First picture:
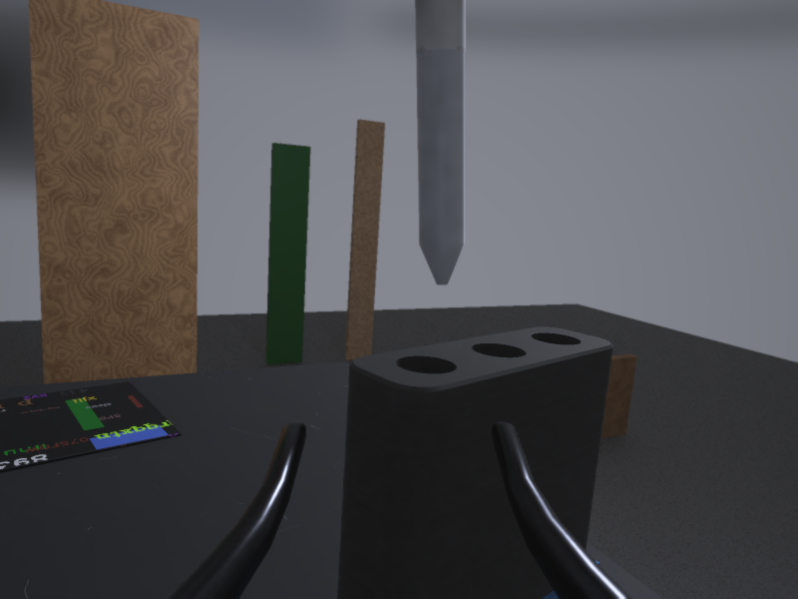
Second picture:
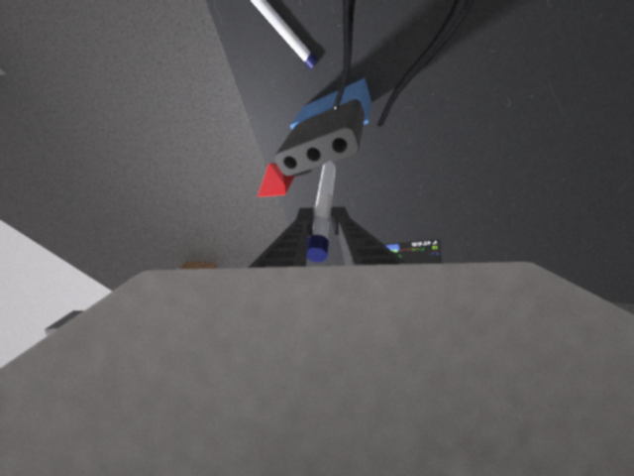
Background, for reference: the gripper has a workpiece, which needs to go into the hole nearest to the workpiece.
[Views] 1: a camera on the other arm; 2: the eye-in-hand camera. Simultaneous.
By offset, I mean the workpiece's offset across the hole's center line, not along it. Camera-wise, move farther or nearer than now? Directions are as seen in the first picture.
Nearer
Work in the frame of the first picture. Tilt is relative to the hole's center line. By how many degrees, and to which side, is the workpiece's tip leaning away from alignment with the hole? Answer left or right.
5 degrees, right
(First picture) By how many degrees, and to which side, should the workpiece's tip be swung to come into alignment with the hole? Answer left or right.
5 degrees, left
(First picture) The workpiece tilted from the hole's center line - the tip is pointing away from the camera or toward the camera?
Away
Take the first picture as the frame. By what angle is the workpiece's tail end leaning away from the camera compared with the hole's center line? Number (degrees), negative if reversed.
-3
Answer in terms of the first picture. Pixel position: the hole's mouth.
[426, 364]
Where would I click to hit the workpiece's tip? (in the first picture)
[442, 284]
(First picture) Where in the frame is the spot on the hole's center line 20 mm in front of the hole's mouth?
[432, 278]
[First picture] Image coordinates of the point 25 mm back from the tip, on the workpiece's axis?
[441, 176]
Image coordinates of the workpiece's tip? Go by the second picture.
[330, 162]
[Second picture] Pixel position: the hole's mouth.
[339, 145]
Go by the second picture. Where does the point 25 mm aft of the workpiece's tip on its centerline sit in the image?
[327, 178]
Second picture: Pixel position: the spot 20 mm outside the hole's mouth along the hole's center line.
[335, 156]
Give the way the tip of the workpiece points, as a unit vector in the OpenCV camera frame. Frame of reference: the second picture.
[0.11, -0.73, 0.68]
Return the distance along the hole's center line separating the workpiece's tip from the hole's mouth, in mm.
18 mm
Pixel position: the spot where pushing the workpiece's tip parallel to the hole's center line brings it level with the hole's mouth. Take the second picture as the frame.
[333, 152]
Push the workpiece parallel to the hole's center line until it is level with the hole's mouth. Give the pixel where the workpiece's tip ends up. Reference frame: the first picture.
[436, 355]
